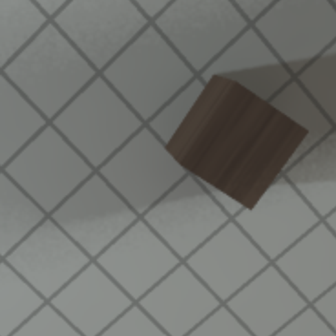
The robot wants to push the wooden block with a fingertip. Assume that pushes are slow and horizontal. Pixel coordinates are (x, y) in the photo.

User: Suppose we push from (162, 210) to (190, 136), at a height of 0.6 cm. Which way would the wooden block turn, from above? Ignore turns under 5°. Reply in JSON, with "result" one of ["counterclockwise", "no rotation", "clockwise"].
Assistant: {"result": "clockwise"}
